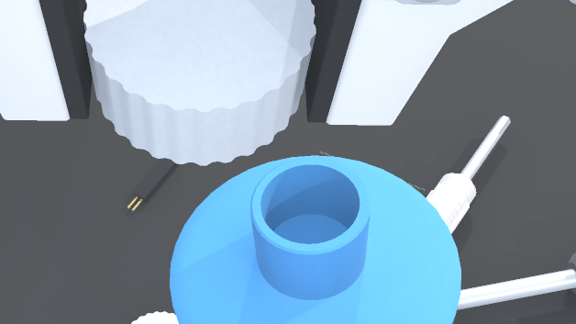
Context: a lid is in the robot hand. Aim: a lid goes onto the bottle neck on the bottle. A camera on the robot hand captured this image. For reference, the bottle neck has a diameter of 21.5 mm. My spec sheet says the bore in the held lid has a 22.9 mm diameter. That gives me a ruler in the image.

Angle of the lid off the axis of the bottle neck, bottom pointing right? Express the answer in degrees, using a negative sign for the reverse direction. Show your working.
Bottom at [198, 75]
10 mm back along its center line: [199, 24]
If it were straight, that would be at [188, 16]
The difference has a component of 11.2 px right
At about 7.96 px/mm, that's 11.2 / 7.96 = 1.4 mm
Its rear end leans asin(1.4 / 10) = 8° that way, so its bottom points left
Answer: -8
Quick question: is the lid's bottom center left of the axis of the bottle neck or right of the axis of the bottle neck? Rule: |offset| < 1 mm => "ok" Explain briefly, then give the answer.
Bottom at [198, 75], bottle neck at [309, 202]
Gap along the axis ≈ 37.0 mm
Pushed straight on, it lands at [227, 227]
Its miss has a component of 84.4 px left
Scale that way ≈ 5.59 px/mm
Offset = 84.4 / 5.59 = 15.1 mm
Answer: left
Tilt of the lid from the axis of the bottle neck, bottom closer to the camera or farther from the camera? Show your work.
If it were straight, the lid would be seen about 47° from end-on
It's seen about 38° from end-on
Its rear end leans 47 - 38 = 9° closer to the camera, so its bottom points farther from the camera
Answer: farther
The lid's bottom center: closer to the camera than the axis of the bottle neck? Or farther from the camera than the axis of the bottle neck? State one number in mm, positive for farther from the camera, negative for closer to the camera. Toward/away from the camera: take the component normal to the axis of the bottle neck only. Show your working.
Bottom at [198, 75], bottle neck at [309, 202]
Gap along the axis ≈ 37.0 mm
Pushed straight on, it lands at [227, 227]
Its miss has a component of 15.7 px closer to the camera
Scale that way ≈ 4.54 px/mm
Offset = 15.7 / 4.54 = 3.5 mm
Answer: -3.5
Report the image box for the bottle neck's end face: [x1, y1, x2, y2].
[252, 158, 368, 251]
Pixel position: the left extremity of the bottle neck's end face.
[252, 209]
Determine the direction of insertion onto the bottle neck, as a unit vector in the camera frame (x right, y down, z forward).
[0.14, 0.52, 0.84]
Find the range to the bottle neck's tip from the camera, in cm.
13.5 cm
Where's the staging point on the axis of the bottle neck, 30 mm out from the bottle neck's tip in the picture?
[307, 80]
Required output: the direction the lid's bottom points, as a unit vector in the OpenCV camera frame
[-0.01, 0.39, 0.92]
